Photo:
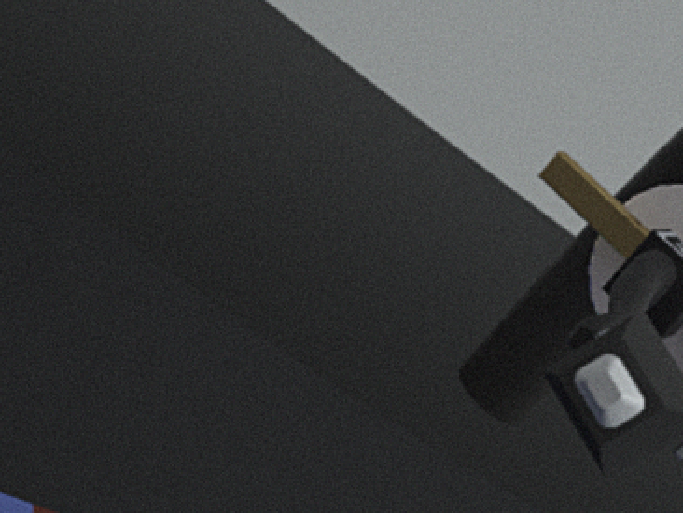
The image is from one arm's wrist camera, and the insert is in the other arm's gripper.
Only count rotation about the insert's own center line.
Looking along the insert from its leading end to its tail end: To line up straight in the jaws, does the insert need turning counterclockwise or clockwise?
Counterclockwise
